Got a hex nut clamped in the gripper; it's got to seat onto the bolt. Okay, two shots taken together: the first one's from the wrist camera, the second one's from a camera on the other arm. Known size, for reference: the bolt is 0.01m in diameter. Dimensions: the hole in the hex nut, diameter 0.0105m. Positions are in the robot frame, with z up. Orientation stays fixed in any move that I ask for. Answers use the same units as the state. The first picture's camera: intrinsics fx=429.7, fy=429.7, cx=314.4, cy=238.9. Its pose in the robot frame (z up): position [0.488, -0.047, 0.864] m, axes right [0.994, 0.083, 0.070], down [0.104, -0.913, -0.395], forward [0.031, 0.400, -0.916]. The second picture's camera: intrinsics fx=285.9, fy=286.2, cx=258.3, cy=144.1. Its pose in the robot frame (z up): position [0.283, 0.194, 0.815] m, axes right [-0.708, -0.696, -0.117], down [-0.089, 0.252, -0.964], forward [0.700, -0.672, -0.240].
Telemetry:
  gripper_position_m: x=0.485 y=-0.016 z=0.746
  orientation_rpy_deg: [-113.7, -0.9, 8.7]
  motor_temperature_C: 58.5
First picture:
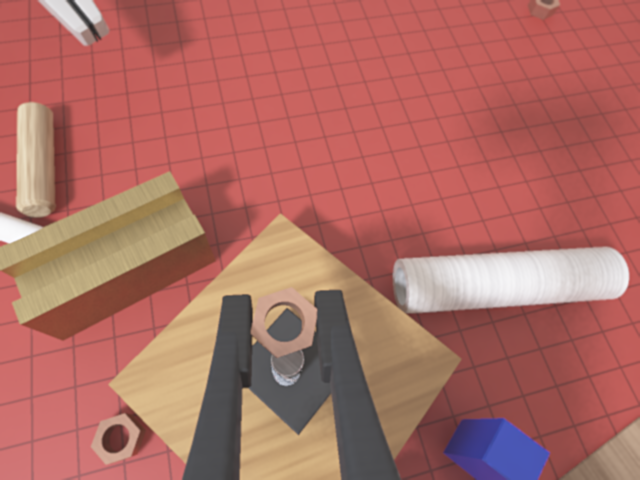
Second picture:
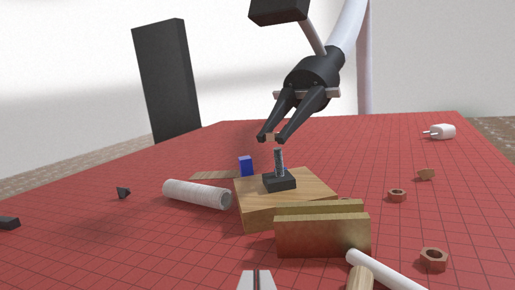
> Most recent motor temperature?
58.5 C
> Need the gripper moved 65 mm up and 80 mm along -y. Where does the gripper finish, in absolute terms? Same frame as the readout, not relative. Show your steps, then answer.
Now at x=0.485 y=-0.016 z=0.746
Move by x=0.000 y=-0.080 z=0.065
x: 0.485 + 0.000 = 0.485
y: -0.016 - 0.080 = -0.096
z: 0.746 + 0.065 = 0.811
Answer: x=0.485 y=-0.096 z=0.811
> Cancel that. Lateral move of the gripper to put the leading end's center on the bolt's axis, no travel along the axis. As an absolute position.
x=0.487 y=-0.024 z=0.746
